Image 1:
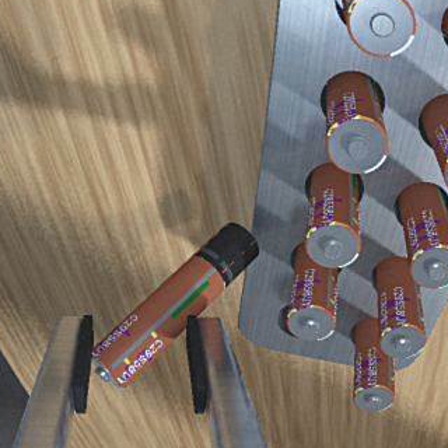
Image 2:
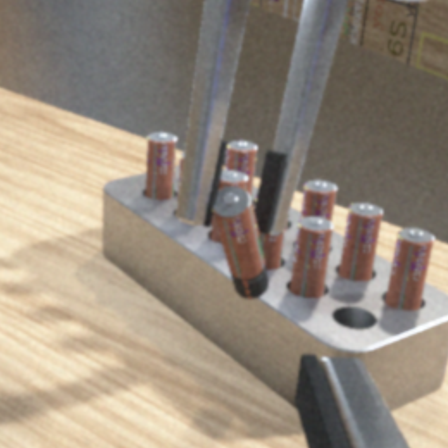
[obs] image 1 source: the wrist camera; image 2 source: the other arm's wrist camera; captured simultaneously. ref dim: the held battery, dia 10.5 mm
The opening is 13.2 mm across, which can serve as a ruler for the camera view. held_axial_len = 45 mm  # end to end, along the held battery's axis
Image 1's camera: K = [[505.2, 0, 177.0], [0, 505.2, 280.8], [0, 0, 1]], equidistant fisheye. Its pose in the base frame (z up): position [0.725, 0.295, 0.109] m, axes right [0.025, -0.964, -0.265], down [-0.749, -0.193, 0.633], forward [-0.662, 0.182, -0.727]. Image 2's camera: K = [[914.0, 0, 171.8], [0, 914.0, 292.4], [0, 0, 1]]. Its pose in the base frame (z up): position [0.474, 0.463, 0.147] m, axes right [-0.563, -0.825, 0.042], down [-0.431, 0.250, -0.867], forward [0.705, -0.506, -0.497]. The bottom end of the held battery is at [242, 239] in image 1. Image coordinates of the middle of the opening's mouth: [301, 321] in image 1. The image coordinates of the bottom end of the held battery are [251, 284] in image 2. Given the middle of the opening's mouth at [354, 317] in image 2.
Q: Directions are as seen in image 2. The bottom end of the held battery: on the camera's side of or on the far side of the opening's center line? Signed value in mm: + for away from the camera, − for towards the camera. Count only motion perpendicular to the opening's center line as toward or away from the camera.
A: 5.2
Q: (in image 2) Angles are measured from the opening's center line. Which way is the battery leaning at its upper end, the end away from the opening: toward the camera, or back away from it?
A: Toward the camera
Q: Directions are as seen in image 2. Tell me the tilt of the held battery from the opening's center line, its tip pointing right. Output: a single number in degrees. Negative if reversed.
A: 8
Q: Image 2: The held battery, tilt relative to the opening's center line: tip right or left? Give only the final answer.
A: Right
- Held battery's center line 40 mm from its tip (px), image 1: [118, 359]
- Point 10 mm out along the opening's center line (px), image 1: [297, 348]
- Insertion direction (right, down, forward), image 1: [0.26, -0.63, 0.73]
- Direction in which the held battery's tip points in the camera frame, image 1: [0.69, -0.65, 0.33]
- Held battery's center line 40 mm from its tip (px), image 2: [232, 209]
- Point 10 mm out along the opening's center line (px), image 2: [359, 288]
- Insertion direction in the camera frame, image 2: [-0.04, 0.87, 0.50]
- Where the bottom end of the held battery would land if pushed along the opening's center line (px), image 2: [250, 295]
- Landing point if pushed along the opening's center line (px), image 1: [245, 230]
